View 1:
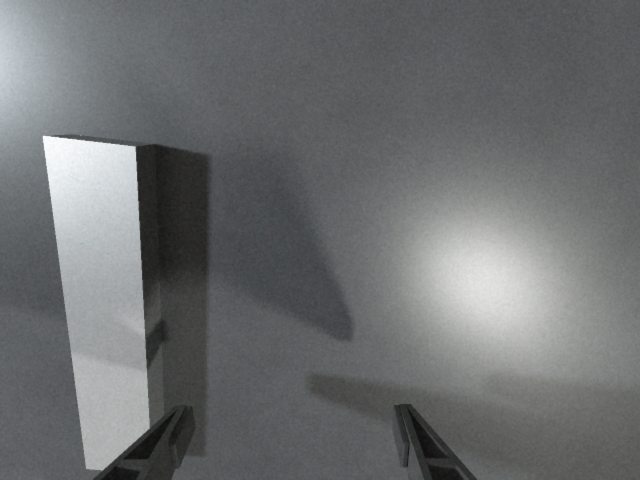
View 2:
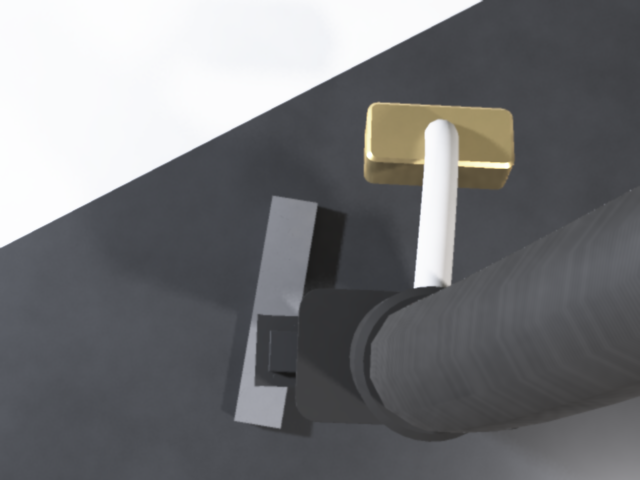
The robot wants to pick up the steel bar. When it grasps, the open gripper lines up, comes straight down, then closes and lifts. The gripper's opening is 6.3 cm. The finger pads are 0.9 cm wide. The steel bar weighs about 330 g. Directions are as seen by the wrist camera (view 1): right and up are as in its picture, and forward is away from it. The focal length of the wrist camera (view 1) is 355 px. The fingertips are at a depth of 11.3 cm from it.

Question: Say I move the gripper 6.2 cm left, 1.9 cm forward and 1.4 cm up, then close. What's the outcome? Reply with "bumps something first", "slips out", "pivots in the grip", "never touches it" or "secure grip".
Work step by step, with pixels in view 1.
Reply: Open fingertips: [46, 354] and [215, 353]
Their height above the table: 0.7 cm
Way in: clear.
The fingers overlap it by 0.6 cm from their tips.
Width at the pads: 2.6 cm
Once gripped, the pads press on it head-on.
Weight: about 330 g
Center of mass: [116, 324], 1.3 cm horizontally from the middle of where it's gripped
The pads can hold that.
Answer: secure grip
